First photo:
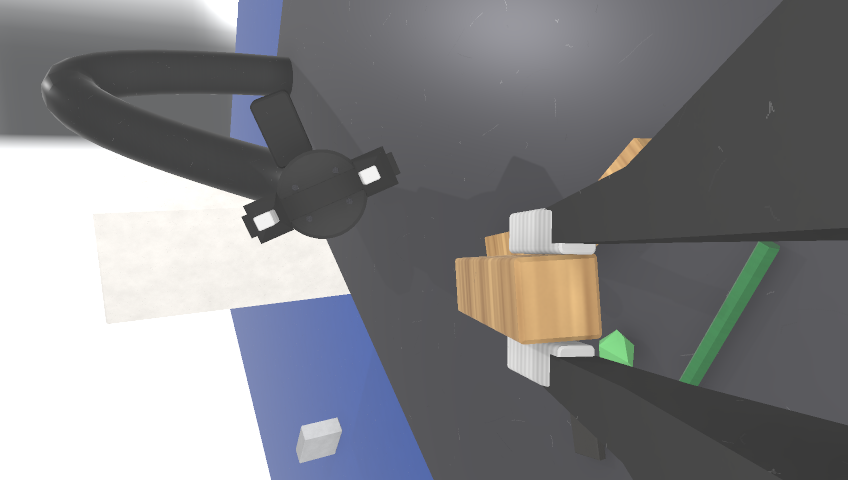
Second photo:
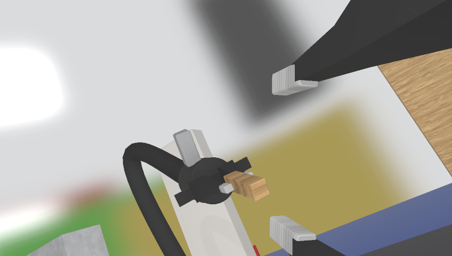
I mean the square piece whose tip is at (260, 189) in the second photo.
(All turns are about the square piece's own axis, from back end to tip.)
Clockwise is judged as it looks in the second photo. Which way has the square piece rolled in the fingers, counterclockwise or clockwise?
Clockwise
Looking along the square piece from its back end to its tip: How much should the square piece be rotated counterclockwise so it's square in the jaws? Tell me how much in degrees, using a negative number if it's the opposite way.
-4
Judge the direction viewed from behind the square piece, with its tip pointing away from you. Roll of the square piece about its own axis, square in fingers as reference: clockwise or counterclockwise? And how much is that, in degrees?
Counterclockwise, 4 deg
